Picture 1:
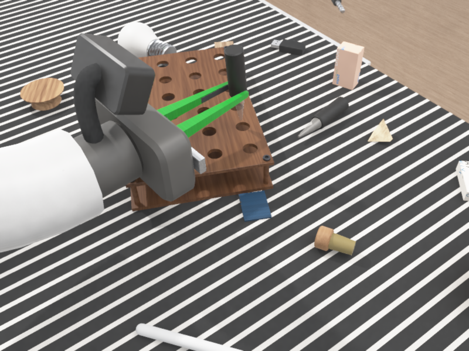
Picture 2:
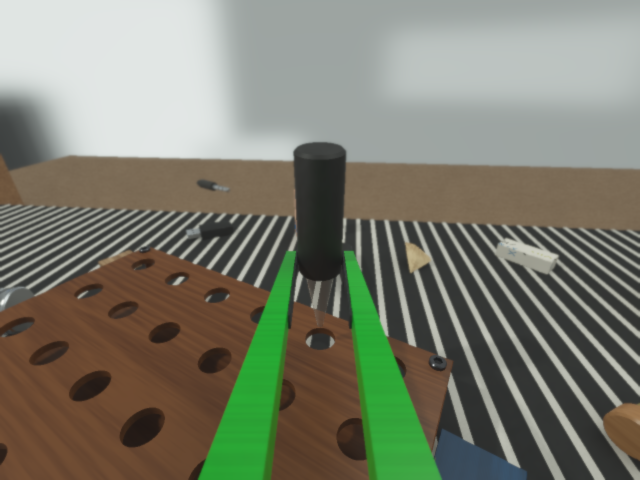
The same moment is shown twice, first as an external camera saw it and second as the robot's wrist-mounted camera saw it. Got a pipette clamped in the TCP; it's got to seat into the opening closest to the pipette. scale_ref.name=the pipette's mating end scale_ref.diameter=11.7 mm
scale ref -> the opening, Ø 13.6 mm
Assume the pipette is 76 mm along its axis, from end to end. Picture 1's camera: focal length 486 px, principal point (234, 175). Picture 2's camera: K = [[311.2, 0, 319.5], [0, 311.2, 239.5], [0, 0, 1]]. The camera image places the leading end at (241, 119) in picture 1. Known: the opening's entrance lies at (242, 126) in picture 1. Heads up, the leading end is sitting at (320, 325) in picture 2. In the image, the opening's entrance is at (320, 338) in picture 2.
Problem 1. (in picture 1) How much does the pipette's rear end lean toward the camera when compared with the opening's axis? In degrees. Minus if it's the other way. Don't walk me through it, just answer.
+3
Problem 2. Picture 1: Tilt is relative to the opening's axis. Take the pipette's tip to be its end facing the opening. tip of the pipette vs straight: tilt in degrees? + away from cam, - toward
+3°
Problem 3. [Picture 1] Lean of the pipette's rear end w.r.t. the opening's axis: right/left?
Left
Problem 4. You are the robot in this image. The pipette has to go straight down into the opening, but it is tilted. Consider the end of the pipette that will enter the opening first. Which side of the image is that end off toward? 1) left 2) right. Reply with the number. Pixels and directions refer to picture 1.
2
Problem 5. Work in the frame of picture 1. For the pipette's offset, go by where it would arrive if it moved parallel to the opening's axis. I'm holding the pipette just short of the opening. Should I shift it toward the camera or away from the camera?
I should shift it away from the camera.
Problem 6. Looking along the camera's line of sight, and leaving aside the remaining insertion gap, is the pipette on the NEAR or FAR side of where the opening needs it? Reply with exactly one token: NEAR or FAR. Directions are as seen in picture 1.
NEAR
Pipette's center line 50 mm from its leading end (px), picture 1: (236, 75)
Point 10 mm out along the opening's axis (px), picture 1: (242, 118)
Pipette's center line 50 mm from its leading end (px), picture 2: (319, 223)
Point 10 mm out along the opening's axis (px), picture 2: (320, 321)
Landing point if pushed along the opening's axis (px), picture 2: (320, 341)
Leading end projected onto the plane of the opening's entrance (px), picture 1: (241, 127)
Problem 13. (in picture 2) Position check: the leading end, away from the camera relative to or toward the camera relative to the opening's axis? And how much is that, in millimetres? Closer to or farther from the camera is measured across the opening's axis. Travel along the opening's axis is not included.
Toward, 1.8 mm
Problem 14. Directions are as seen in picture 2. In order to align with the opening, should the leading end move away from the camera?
Yes
